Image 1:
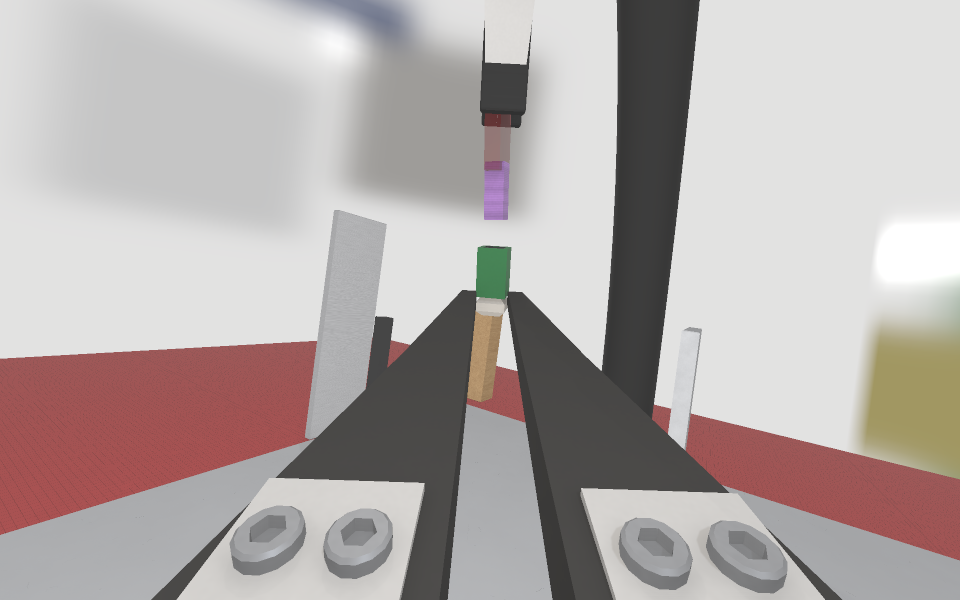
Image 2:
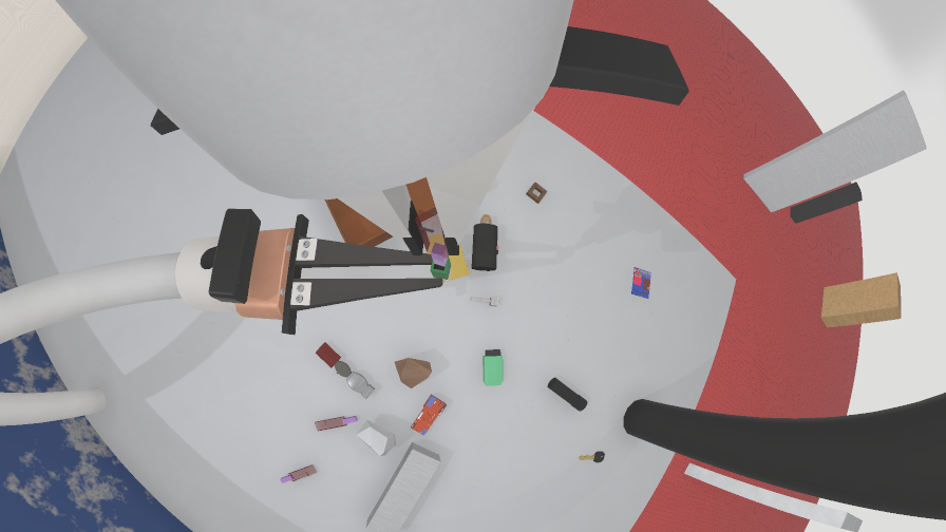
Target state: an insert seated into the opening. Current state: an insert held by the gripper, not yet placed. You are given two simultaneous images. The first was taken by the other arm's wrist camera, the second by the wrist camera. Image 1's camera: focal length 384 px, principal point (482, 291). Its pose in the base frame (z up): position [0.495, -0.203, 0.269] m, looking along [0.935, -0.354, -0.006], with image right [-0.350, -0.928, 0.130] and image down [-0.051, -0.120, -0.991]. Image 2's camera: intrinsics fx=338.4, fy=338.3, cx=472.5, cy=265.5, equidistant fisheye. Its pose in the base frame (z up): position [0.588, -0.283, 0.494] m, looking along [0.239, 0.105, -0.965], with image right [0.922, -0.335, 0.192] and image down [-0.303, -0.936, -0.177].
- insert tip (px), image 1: (496, 220)
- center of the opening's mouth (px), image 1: (494, 247)
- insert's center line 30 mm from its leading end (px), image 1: (498, 128)
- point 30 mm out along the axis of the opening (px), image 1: (499, 157)
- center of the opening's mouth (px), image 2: (439, 264)
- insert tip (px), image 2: (441, 260)
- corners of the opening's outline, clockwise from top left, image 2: (435, 258), (446, 260), (444, 270), (433, 268)
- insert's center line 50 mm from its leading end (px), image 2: (432, 227)
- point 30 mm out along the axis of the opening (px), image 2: (434, 249)
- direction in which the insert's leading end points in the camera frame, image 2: [-0.01, 0.29, 0.96]
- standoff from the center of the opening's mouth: 9.3 mm
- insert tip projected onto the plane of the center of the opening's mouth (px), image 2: (442, 264)
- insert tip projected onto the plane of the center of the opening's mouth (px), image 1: (494, 246)

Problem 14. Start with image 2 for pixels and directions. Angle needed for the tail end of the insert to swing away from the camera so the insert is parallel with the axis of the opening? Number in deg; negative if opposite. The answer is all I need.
-1

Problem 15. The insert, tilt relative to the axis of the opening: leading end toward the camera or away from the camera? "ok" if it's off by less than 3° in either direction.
ok

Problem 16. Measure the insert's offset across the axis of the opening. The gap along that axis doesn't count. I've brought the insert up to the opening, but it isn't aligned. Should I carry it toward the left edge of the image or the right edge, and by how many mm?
The left edge, 1.7 mm

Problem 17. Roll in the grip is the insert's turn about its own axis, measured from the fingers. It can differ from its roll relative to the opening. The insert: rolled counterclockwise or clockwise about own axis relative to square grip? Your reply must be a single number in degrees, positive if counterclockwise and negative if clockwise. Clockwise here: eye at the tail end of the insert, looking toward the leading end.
-17

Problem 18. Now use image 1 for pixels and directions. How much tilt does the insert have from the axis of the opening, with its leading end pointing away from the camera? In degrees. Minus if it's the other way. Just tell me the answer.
0
